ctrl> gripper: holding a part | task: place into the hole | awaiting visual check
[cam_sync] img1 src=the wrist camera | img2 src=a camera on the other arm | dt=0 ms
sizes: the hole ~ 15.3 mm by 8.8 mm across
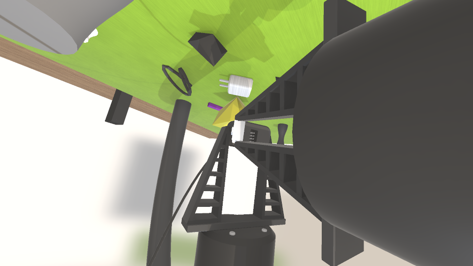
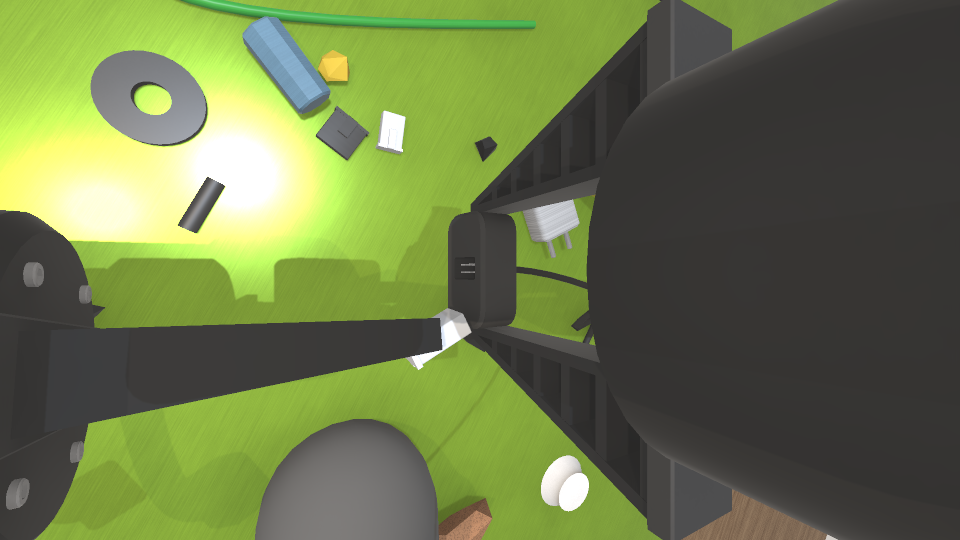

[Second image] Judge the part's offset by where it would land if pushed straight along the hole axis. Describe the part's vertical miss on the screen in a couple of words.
Too far down

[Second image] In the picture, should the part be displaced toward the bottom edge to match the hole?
No

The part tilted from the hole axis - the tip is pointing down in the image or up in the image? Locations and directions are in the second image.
up

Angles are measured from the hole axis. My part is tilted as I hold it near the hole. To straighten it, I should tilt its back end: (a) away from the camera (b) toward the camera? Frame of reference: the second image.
b

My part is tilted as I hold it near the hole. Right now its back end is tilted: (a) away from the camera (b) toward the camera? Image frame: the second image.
a

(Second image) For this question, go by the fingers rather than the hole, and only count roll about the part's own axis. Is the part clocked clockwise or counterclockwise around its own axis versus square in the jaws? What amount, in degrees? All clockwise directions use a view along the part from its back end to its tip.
8° clockwise

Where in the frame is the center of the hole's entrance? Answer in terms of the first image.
[253, 137]

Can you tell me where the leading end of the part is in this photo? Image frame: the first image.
[237, 135]

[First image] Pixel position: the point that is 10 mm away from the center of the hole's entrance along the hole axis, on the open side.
[259, 137]

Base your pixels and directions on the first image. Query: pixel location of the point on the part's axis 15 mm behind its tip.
[238, 132]

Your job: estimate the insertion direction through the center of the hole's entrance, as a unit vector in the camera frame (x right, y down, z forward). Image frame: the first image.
[-0.47, -0.01, 0.88]

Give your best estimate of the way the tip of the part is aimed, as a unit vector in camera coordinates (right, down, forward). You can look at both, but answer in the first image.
[-0.03, 0.20, 0.98]

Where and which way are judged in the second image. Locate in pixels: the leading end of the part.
[459, 319]

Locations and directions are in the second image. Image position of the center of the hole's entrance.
[464, 268]

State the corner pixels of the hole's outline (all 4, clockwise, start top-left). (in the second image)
[454, 257], [475, 256], [475, 280], [454, 279]

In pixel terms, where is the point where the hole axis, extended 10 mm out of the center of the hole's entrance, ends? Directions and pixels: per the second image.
[441, 268]

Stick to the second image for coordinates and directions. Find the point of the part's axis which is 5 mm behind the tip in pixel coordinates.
[448, 326]

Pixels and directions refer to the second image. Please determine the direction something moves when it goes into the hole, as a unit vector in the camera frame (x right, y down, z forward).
[0.83, 0.00, 0.56]

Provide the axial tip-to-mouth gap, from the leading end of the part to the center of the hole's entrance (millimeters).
3

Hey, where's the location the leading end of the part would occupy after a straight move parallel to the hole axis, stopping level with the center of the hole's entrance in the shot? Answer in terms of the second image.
[466, 319]

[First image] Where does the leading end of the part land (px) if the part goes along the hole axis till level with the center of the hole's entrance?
[236, 135]
